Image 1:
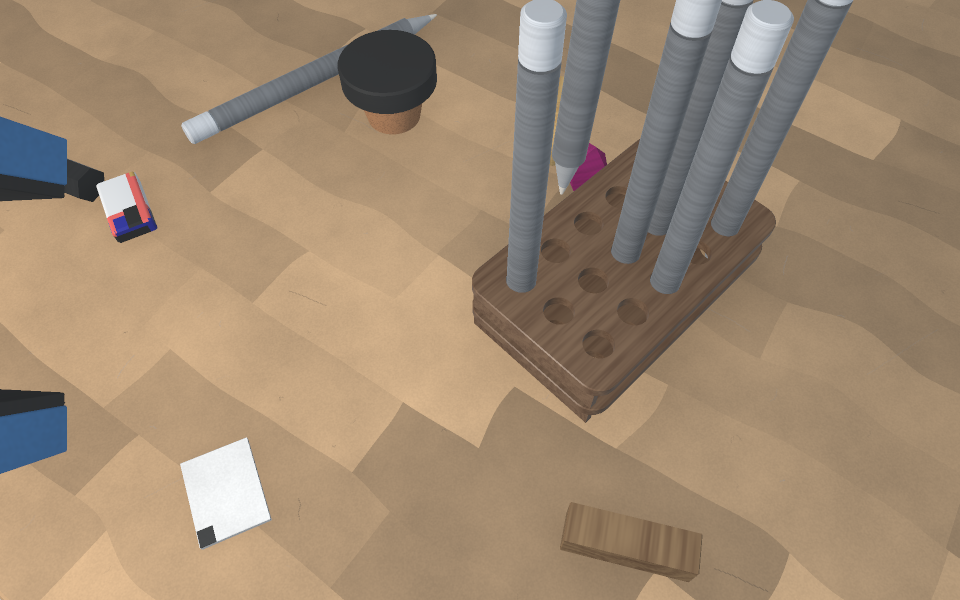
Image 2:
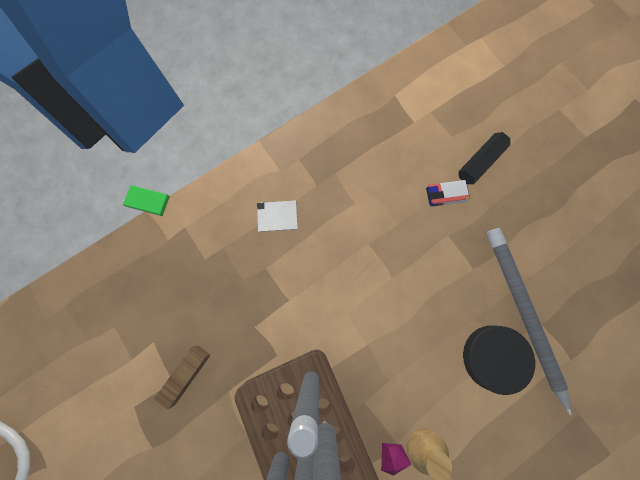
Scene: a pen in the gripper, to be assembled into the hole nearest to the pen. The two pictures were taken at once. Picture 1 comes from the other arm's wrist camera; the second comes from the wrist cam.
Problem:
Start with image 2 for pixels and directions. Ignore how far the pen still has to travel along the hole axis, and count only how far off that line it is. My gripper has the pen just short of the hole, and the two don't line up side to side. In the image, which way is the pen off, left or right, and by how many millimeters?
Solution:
Right, 1.1 mm
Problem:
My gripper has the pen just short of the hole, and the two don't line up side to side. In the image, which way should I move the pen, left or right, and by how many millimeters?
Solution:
Left, 1.1 mm
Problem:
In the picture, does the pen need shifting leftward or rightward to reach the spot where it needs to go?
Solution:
It needs shifting leftward.
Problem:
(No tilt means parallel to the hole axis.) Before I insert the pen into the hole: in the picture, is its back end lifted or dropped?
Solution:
Dropped
